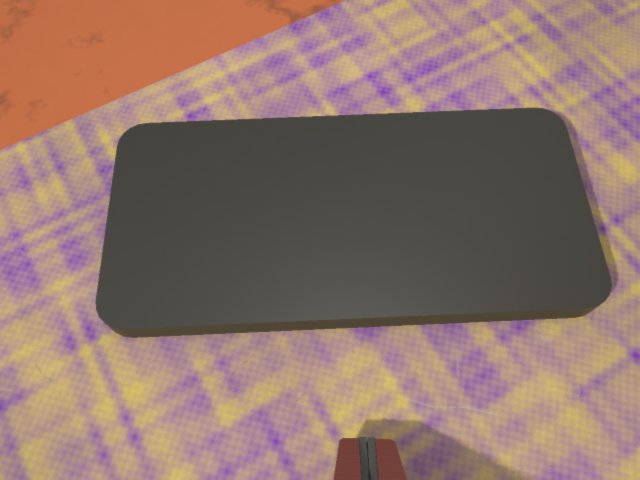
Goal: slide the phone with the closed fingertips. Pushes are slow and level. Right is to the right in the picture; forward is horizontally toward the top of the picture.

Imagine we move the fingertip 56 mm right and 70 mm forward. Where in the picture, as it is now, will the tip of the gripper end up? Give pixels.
(546, 198)

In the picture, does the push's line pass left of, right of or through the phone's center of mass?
Right of it

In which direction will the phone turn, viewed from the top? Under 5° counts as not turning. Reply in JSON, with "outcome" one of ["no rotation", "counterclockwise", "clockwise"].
{"outcome": "counterclockwise"}
